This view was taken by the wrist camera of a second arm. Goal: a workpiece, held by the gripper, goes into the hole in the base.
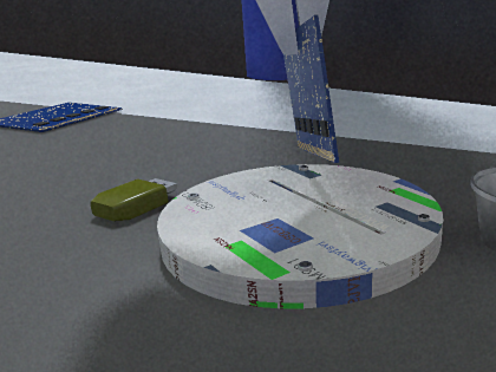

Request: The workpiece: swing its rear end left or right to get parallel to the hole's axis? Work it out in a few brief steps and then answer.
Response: Bottom at (315, 154)
50 mm back along its center line: (298, 40)
If it were straight, that would be at (313, 39)
The difference has a component of 15.9 px left
At about 2.37 px/mm, that's 15.9 / 2.37 = 6.7 mm
Its rear end leans asin(6.7 / 50) = 8° that way, so its bottom points right
Final answer: right
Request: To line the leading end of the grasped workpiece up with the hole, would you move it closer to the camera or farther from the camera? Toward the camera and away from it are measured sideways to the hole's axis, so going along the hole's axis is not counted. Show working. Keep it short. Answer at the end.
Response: Bottom at (315, 154), hole at (320, 203)
Gap along the axis ≈ 14.7 mm
Pushed straight in, it lands at (316, 184)
Its miss has a component of 19.0 px farther from the camera
Scale that way ≈ 0.83 px/mm
Offset = 19.0 / 0.83 = 22.9 mm
Final answer: closer
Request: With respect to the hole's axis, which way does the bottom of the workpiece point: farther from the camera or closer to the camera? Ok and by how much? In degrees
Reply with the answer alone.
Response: closer, 10 degrees
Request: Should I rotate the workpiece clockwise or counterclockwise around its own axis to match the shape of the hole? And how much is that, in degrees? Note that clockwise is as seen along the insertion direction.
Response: counterclockwise, 24 degrees
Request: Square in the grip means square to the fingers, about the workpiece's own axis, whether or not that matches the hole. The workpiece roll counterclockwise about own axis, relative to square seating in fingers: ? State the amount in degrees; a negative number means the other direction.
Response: 9
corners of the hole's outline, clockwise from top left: (268, 180), (273, 179), (384, 231), (379, 233)
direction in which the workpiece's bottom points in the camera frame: [0.13, 0.96, 0.23]
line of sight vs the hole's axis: 67 degrees
